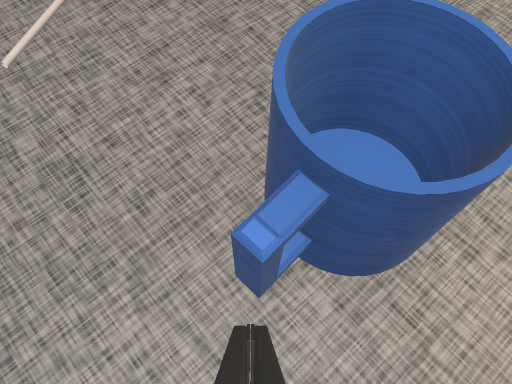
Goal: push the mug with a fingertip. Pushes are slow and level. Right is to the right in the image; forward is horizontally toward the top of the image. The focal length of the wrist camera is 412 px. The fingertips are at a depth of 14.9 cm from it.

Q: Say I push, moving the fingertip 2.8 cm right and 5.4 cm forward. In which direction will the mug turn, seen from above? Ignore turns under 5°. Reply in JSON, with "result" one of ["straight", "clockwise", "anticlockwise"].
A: {"result": "clockwise"}

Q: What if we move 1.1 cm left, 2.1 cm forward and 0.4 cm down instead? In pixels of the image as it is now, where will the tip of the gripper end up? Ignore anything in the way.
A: (223, 289)
